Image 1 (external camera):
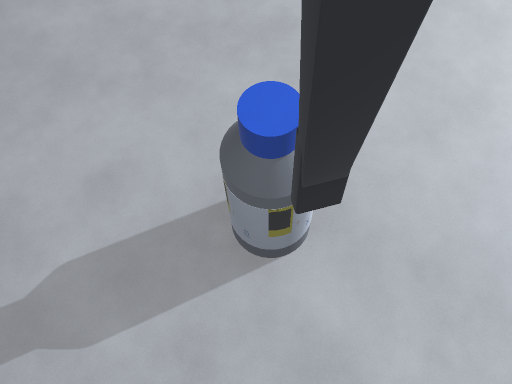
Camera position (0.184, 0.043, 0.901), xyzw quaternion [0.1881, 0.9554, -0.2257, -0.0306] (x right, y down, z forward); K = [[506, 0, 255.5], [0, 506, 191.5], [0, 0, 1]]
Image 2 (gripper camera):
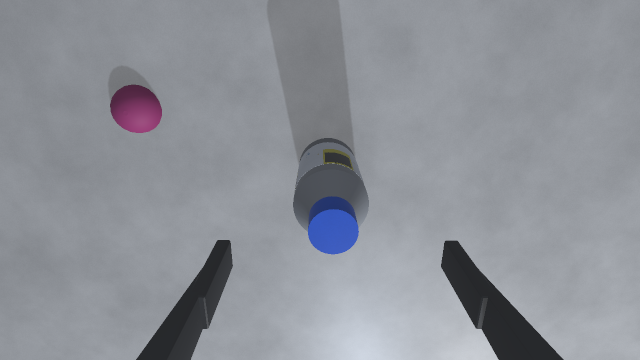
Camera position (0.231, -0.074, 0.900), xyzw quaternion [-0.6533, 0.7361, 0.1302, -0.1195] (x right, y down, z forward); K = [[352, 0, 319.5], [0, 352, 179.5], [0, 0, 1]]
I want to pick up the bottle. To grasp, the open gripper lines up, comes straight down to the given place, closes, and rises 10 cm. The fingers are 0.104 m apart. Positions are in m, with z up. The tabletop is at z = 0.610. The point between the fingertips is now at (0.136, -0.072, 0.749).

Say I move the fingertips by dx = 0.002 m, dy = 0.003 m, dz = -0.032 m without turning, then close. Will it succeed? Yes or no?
Yes

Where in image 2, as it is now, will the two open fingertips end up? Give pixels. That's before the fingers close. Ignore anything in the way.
(239, 221) and (419, 221)

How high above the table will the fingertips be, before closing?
0.107 m
